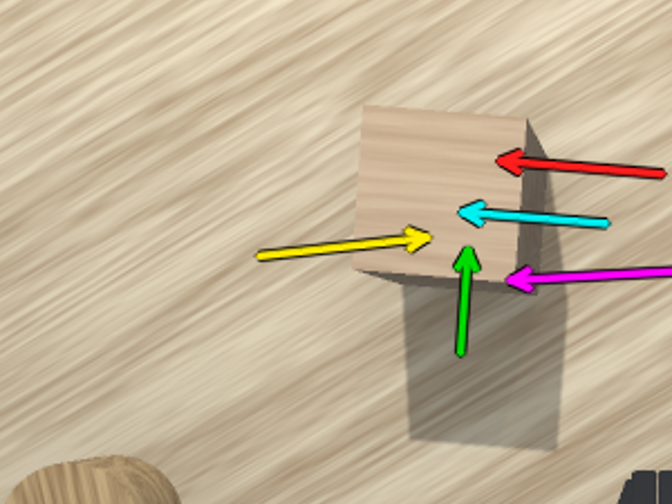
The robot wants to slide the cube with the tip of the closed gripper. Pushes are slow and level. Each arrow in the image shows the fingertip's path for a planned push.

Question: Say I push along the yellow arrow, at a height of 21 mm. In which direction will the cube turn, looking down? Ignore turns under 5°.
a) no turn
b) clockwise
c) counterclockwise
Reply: c
